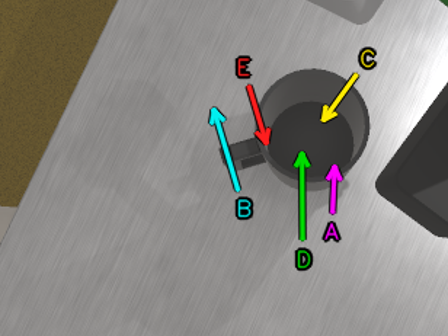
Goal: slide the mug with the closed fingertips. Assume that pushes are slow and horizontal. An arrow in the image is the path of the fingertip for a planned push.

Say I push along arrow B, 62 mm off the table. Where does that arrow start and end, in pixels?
From (237, 189) to (214, 110)

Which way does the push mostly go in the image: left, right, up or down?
up

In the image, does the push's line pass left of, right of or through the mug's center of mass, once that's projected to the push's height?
Left of it

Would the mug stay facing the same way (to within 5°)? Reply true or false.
false
